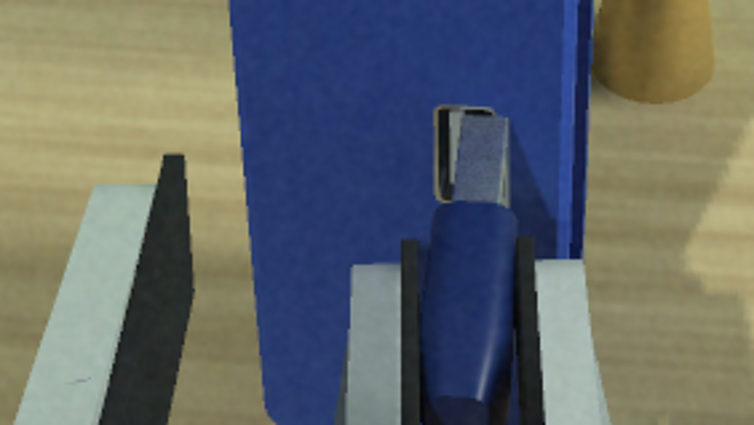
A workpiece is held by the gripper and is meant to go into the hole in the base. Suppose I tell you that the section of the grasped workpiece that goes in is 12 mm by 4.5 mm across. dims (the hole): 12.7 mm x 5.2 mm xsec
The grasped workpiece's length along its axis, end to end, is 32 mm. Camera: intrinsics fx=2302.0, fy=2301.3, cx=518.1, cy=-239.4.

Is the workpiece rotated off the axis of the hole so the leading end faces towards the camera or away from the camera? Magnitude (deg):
0 deg
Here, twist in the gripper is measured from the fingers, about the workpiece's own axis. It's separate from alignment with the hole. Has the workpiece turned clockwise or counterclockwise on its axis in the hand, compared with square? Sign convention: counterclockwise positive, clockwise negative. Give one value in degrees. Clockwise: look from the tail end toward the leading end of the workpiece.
+1
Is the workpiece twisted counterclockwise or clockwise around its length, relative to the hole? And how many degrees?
1 deg counterclockwise
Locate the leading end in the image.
(486, 158)
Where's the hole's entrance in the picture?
(465, 155)
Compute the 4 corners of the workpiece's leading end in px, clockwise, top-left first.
(461, 113), (508, 115), (509, 202), (463, 200)
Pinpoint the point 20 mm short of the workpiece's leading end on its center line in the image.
(469, 322)
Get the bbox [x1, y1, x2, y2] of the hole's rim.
[437, 107, 492, 202]
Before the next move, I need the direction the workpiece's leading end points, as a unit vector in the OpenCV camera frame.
[0.06, -0.60, 0.80]
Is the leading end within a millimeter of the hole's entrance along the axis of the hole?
yes
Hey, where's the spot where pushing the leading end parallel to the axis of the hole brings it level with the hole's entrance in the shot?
(486, 157)
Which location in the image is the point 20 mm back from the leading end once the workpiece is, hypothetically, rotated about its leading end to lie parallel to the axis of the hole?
(469, 322)
